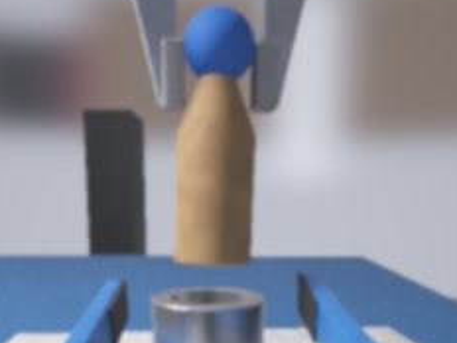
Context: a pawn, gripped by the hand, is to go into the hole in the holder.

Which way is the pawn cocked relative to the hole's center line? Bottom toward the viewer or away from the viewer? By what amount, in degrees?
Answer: toward, 1.9°
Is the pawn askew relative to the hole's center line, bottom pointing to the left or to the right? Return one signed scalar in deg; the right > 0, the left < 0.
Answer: -1.9
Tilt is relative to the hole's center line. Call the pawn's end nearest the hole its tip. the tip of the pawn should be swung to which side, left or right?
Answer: right
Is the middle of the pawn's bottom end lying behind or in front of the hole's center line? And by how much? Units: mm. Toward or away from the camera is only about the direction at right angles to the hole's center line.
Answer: Can't tell exactly from this view: somewhere between 12 mm in front and 3 mm behind. A closer look or another angle would help.
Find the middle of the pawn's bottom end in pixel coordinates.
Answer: (212,262)
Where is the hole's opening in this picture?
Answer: (208,296)
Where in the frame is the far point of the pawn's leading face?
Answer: (212,259)
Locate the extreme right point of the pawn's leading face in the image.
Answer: (249,263)
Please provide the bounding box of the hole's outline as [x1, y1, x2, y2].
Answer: [170, 290, 246, 304]
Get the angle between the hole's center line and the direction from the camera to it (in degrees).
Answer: 79.0°
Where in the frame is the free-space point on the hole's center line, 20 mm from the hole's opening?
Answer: (208,235)
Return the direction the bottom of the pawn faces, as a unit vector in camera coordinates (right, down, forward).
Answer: [-0.03, 0.99, 0.14]
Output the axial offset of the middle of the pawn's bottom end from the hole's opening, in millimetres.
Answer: 12 mm
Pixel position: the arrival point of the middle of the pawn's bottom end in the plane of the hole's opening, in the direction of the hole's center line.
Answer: (212,301)
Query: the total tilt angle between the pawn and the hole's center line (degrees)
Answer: 2.7°
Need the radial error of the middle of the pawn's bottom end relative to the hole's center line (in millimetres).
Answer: 8 mm
